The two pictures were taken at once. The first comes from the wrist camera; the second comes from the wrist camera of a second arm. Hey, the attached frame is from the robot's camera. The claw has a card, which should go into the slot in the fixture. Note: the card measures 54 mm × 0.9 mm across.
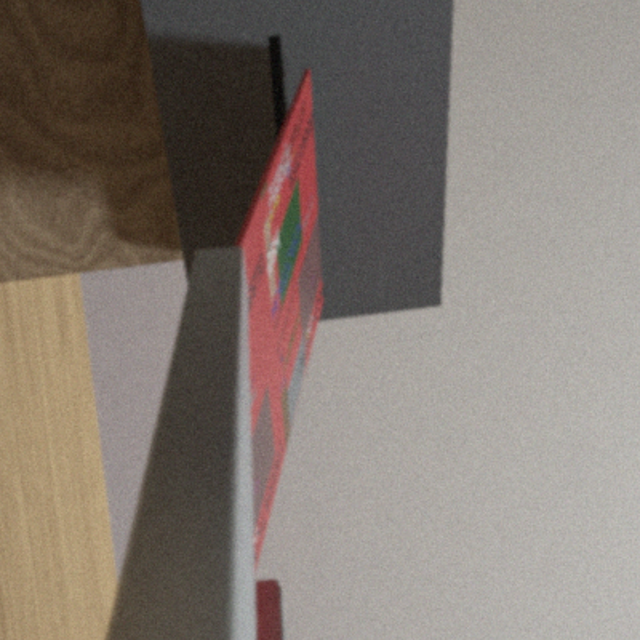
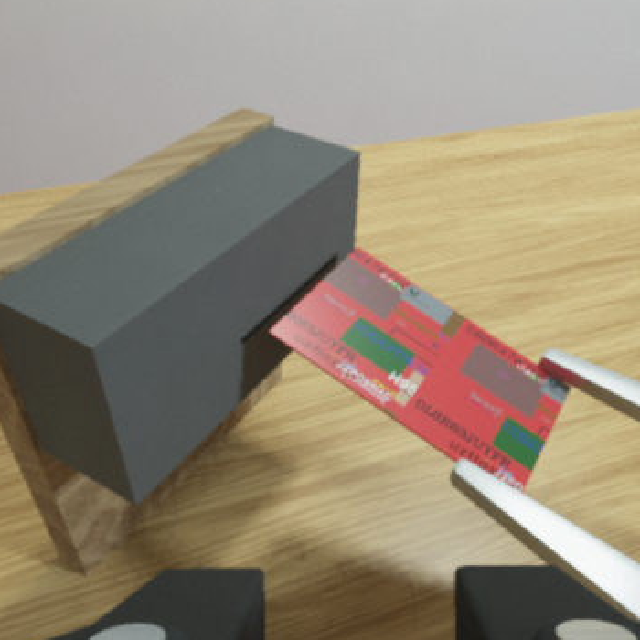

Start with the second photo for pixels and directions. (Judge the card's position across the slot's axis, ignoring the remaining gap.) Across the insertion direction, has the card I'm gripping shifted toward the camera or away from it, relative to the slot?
It has shifted toward the camera.

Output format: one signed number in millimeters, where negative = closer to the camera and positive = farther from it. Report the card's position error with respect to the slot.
-0.9

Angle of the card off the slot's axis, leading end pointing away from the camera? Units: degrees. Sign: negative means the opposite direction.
-12

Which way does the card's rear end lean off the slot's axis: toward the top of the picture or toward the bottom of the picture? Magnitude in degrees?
down, 12°

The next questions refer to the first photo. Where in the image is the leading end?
x=315, y=195

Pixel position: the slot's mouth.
x=284, y=166

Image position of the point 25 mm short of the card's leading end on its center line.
x=293, y=266

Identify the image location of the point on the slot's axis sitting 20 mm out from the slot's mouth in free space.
x=296, y=216

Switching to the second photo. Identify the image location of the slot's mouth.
x=292, y=296

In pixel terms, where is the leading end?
x=316, y=285

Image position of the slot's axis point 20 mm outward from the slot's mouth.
x=345, y=318

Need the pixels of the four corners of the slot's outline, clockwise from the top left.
x=240, y=340, x=336, y=254, x=336, y=260, x=240, y=346

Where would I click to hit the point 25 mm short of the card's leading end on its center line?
x=381, y=329

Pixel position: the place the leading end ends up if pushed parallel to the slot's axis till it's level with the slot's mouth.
x=298, y=278

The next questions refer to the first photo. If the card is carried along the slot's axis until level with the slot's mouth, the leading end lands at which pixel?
x=310, y=178
